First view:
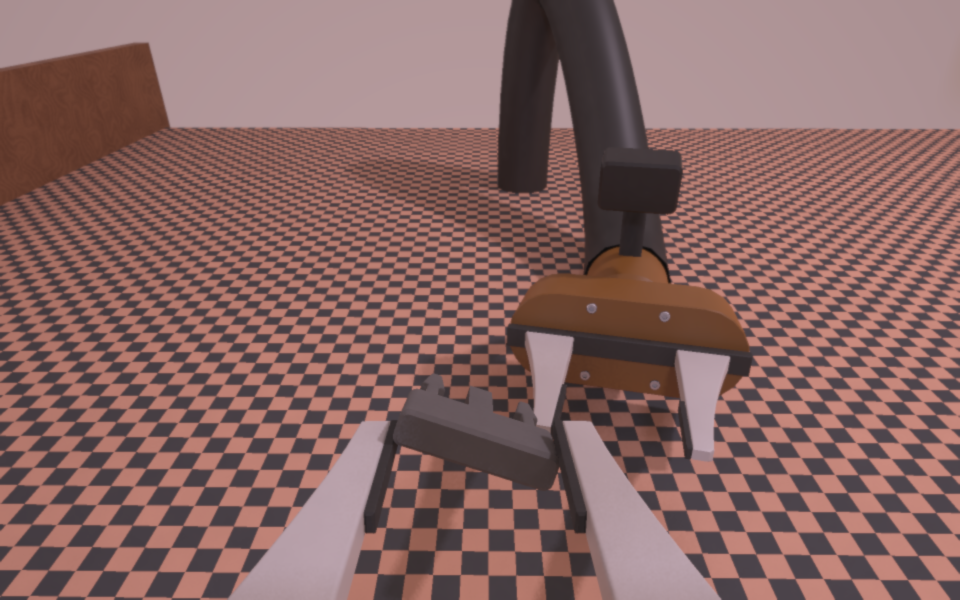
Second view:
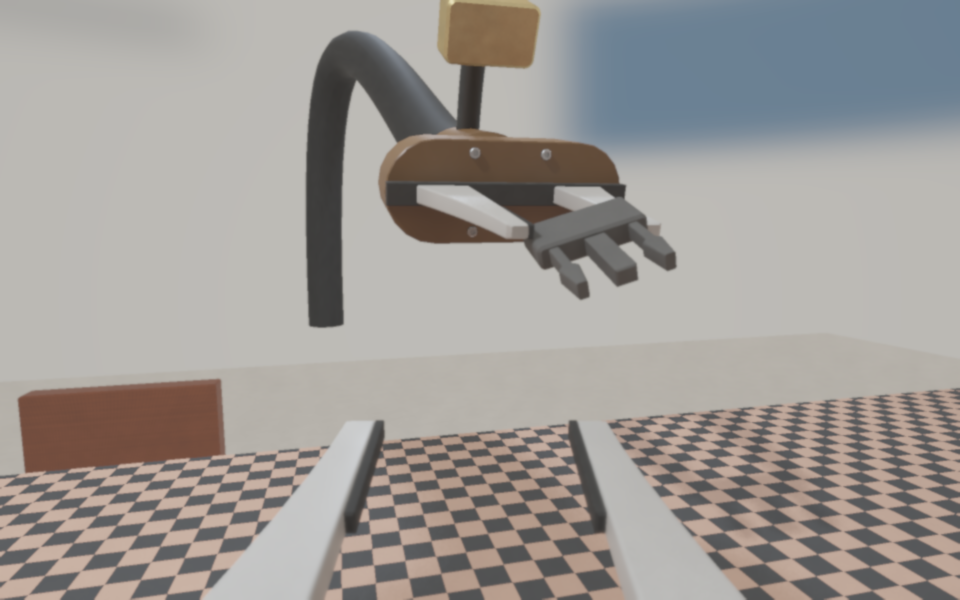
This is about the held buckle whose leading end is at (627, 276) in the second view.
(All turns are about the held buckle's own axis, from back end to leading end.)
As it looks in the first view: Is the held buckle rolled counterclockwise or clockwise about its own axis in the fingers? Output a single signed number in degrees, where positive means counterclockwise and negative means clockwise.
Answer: -18

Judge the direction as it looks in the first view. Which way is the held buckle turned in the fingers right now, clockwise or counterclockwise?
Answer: clockwise

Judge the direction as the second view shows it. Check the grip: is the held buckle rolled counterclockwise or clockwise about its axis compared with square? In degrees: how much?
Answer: counterclockwise, 18°
